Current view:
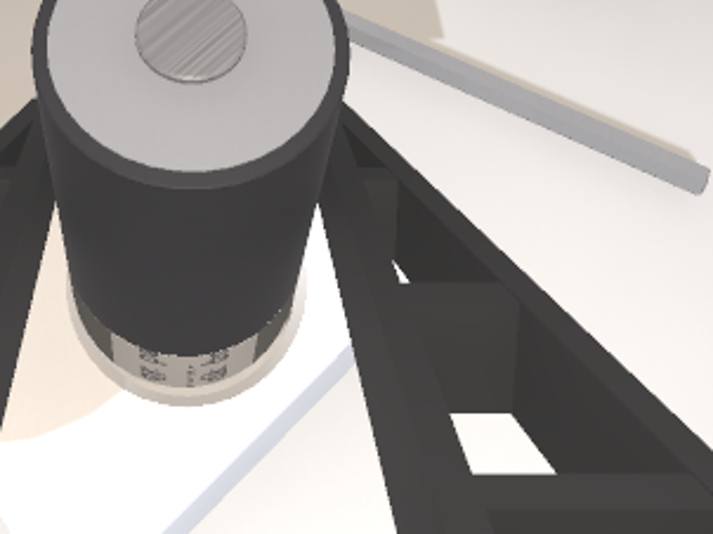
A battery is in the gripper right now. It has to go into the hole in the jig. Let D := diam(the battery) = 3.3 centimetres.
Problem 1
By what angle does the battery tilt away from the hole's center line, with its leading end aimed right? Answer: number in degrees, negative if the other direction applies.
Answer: -1.1

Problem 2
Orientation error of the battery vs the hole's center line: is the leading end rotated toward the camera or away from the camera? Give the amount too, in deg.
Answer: 1.4° toward

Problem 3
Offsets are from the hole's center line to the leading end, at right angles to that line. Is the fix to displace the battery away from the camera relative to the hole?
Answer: Yes

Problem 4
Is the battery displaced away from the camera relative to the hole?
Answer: No
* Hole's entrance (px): x=186, y=274
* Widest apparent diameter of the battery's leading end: 225 px
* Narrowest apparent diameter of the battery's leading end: 223 px
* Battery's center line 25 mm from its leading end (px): x=186, y=191
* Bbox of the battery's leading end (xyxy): [71, 164, 295, 387]
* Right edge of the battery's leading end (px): x=294, y=266
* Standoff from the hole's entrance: 19 mm
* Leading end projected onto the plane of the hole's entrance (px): x=184, y=309
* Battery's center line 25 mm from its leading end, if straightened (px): x=182, y=196
